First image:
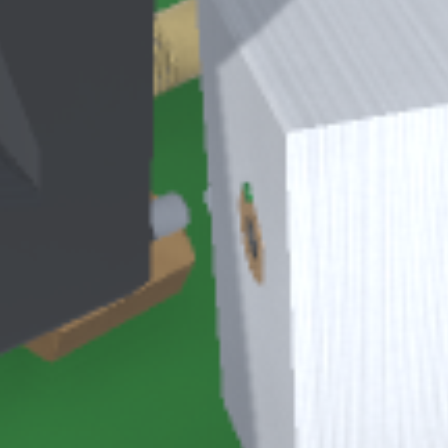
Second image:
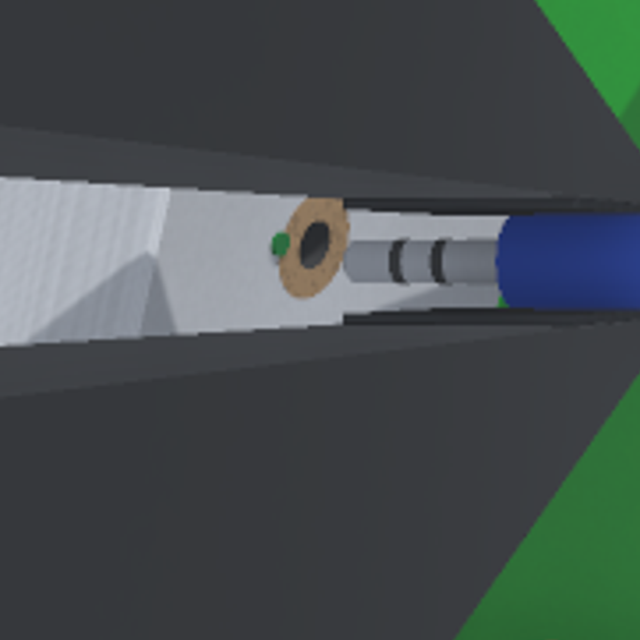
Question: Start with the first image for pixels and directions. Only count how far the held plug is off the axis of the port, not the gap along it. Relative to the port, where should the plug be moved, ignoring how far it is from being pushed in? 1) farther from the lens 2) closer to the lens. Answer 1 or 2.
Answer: 1

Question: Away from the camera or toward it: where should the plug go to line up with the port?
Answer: Away from it

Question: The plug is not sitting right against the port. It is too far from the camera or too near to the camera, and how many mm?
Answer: Too near to the camera, by 2.7 mm.

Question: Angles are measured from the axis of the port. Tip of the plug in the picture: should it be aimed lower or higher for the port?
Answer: lower

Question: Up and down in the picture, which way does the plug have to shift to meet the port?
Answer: Down

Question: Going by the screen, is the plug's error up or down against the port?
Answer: The error is up on the screen.

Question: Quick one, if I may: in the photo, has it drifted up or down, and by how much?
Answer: Up, 3.9 mm

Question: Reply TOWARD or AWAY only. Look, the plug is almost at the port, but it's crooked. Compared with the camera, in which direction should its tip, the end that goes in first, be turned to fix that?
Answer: TOWARD

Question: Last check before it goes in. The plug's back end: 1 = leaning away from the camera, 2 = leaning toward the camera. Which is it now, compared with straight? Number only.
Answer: 2
